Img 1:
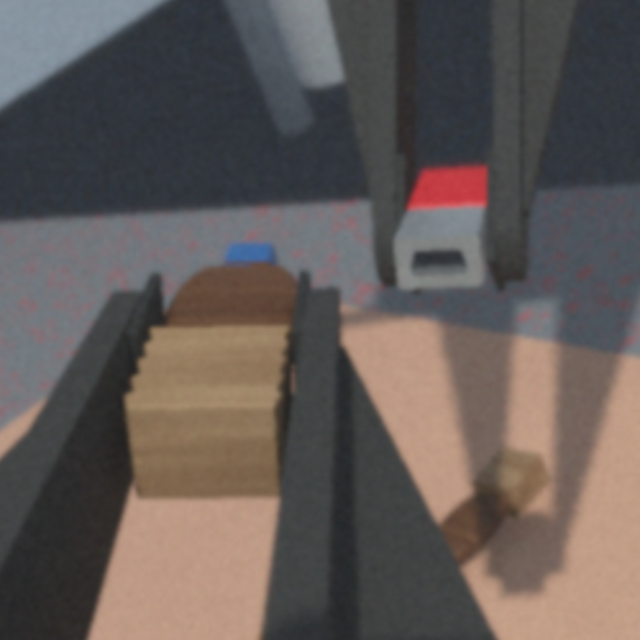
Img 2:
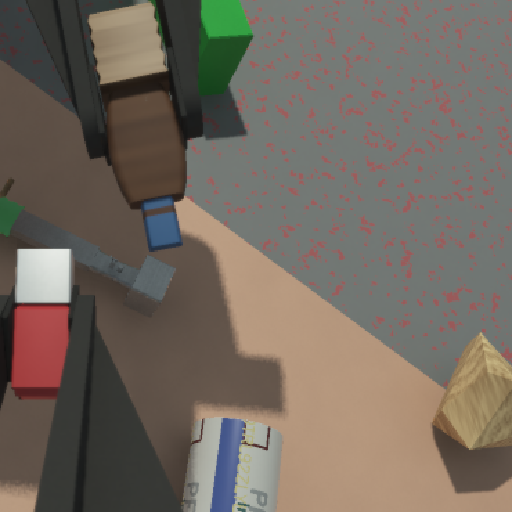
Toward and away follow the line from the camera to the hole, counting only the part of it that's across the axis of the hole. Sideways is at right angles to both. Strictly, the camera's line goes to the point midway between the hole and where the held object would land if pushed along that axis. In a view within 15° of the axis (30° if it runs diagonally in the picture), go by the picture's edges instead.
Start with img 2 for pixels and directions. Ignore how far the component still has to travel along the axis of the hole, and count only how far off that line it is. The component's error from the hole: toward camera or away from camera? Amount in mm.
Toward camera, 3.2 mm.

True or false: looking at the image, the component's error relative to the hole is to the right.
True

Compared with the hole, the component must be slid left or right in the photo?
Left

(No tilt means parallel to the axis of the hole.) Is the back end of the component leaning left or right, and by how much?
Left, 10°

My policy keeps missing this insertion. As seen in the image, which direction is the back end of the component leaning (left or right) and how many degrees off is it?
Left, 10 degrees
